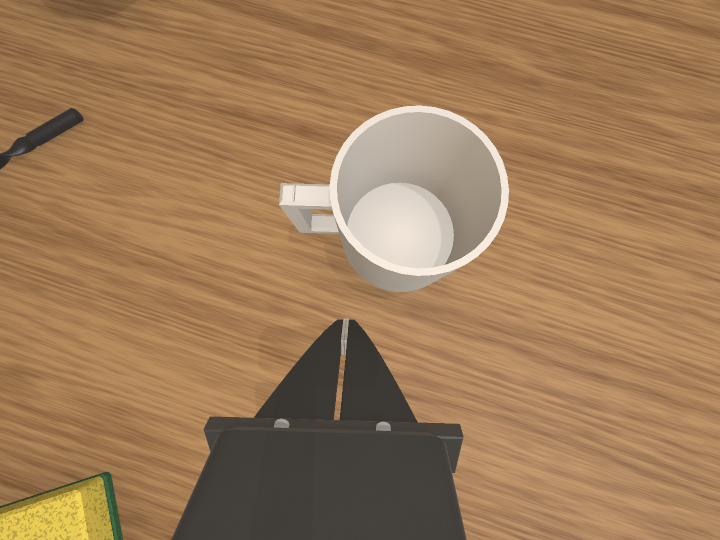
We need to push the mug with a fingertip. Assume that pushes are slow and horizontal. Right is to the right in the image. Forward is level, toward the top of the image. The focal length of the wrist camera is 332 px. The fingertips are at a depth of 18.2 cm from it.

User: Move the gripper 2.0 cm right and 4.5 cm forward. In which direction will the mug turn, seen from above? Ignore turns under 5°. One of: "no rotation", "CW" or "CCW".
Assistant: no rotation

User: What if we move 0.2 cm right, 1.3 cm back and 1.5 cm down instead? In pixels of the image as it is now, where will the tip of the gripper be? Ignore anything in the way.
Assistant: (350, 346)

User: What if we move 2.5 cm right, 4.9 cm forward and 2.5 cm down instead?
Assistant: (387, 247)
